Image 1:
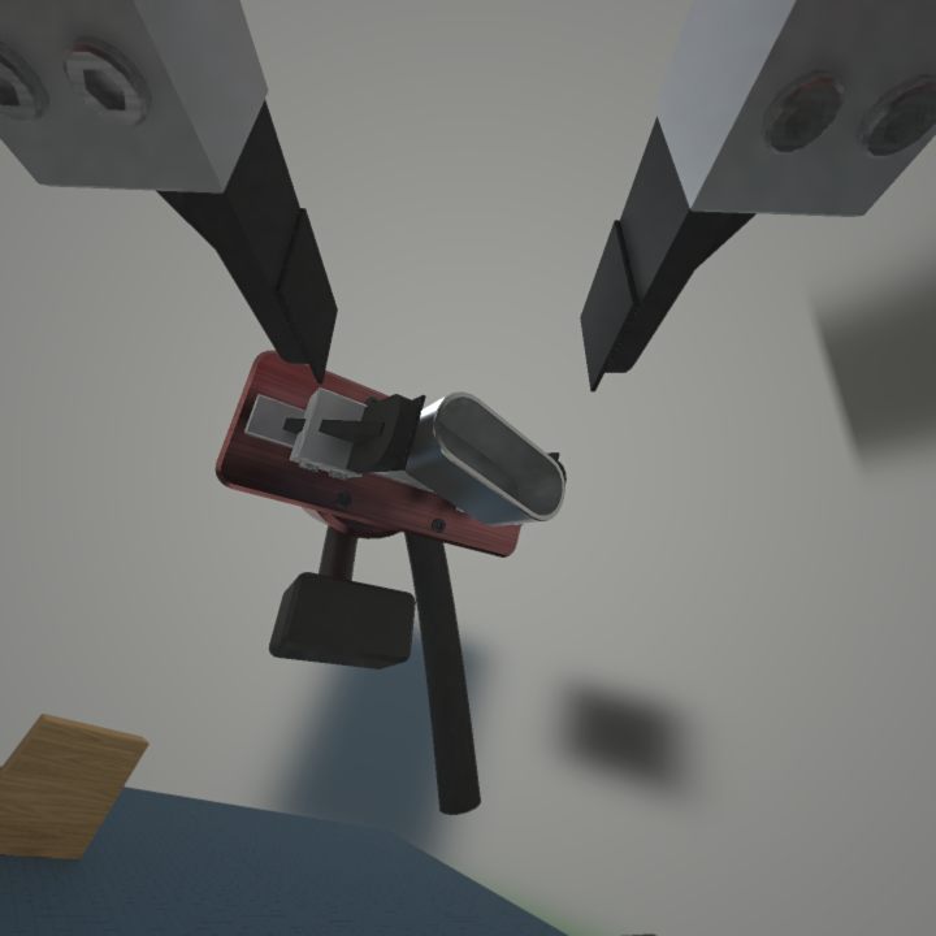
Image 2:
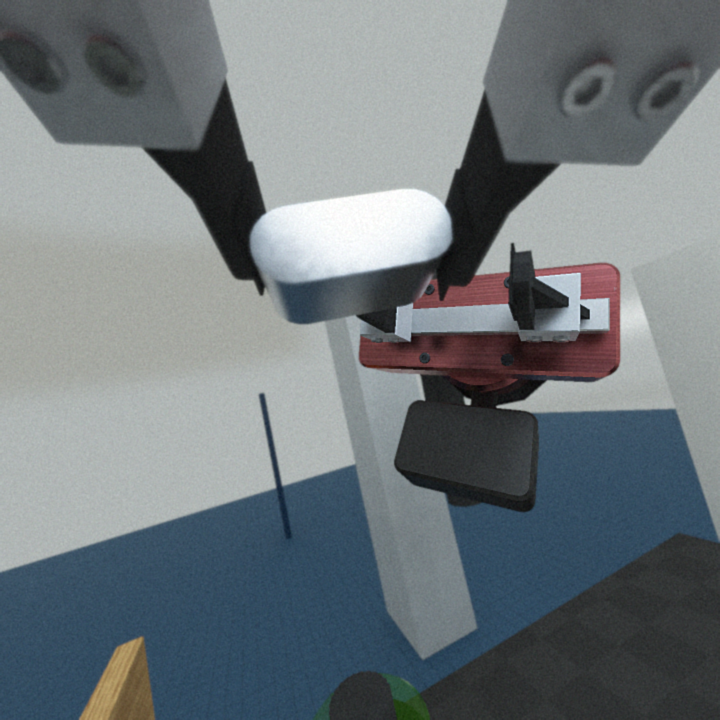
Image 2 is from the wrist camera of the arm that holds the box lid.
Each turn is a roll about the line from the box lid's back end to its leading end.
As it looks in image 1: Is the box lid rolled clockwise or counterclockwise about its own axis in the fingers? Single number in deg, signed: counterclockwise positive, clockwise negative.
-14.6
